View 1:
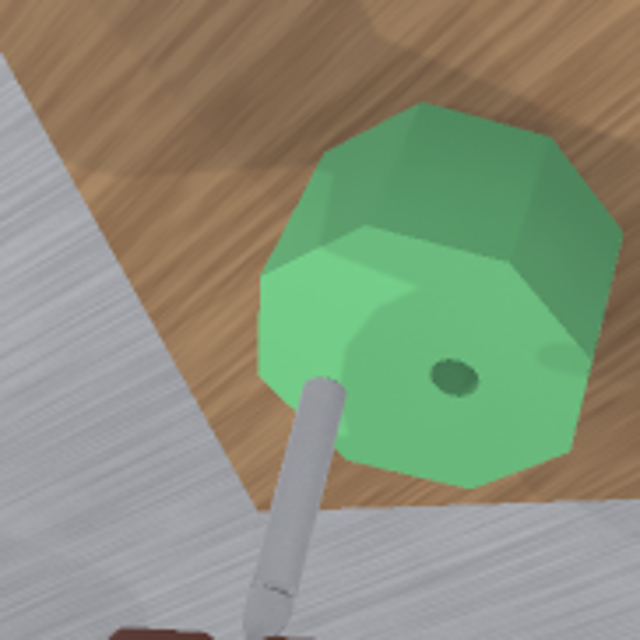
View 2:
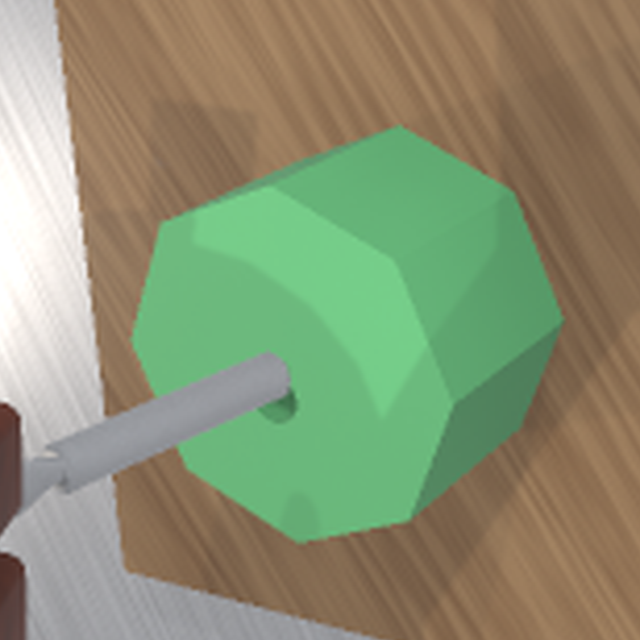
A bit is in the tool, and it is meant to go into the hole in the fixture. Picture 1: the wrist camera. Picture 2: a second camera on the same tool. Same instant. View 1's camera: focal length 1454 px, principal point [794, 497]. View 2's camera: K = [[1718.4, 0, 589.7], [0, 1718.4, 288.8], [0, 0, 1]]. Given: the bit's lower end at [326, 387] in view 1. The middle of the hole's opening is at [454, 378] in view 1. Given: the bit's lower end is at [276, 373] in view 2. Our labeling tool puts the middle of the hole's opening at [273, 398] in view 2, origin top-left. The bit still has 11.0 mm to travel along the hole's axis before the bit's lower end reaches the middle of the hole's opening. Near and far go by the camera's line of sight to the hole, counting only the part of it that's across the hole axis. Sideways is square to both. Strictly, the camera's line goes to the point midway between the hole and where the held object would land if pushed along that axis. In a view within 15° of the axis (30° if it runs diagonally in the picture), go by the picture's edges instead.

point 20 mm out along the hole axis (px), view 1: [410, 505]
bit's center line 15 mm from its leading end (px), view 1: [294, 508]
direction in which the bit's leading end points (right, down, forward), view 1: [0.04, -0.85, 0.53]
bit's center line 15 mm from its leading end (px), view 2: [148, 429]
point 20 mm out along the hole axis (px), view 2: [147, 479]
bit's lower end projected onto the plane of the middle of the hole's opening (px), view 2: [342, 332]
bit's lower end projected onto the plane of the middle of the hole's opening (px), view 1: [354, 320]
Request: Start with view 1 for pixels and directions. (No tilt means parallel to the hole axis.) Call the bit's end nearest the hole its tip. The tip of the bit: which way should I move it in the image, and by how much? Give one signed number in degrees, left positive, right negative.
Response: -7°
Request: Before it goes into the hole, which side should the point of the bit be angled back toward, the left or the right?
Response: It should be angled back toward the right.
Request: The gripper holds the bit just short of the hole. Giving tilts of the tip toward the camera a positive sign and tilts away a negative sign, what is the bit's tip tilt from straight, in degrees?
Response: +10°
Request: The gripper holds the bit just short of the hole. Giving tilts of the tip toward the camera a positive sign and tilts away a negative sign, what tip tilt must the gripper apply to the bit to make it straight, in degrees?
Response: -10°
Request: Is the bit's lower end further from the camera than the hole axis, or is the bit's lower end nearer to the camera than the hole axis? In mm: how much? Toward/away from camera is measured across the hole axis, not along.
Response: 2.8 mm nearer
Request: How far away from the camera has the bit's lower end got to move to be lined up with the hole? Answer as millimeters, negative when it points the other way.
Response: +2.8
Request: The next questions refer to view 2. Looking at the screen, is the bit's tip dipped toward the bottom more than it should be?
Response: Yes
